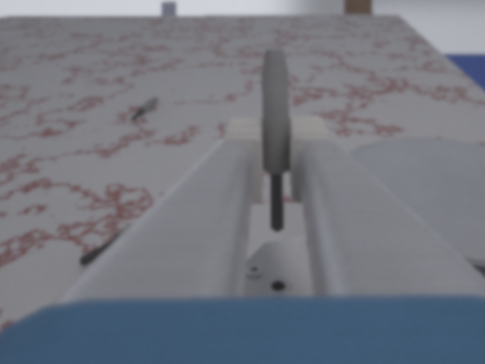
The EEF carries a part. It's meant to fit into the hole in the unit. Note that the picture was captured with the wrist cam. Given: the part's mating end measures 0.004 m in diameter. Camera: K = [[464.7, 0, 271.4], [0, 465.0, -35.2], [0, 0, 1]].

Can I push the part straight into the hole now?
Yes. It's lined up and straight, so guide it straight in.
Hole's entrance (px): [278, 286]
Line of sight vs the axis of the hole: 56°
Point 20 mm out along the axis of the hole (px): [277, 218]
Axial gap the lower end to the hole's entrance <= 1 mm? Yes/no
No
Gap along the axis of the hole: 17 mm
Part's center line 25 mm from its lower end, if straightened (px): [275, 145]
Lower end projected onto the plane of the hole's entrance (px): [278, 286]
